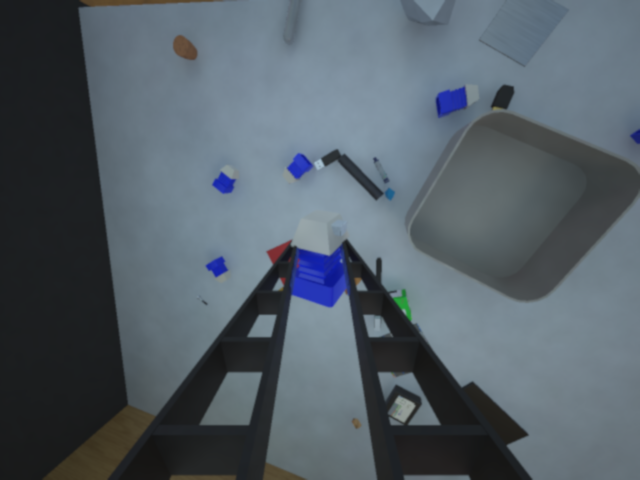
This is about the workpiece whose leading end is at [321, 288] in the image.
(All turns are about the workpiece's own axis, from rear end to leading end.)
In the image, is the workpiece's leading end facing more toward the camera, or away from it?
Away
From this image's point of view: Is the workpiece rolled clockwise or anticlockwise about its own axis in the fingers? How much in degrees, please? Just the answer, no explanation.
28° clockwise
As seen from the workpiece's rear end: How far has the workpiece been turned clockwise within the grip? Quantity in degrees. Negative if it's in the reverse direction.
+28
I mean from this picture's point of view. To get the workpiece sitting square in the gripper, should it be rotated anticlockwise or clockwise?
Anticlockwise
